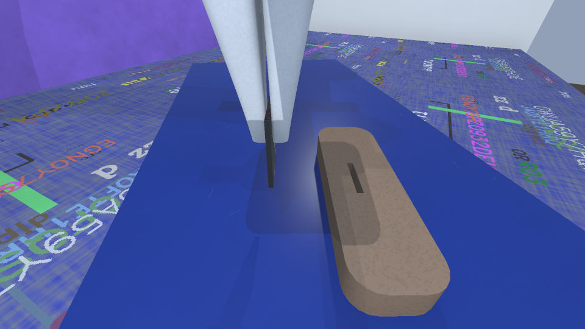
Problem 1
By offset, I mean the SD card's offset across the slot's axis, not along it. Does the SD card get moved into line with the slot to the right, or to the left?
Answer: right
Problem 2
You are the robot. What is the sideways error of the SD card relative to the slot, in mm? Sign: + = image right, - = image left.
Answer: -40.9 mm
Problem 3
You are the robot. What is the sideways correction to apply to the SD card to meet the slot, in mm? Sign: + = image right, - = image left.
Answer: +40.9 mm
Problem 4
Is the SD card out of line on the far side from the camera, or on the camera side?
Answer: On the camera side, 13.5 mm.
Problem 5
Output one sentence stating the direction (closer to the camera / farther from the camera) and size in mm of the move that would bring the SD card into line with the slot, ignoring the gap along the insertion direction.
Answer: Move it 13.5 mm farther from the camera.
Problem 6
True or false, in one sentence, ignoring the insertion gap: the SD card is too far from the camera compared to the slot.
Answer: False, it is not too far from the camera.
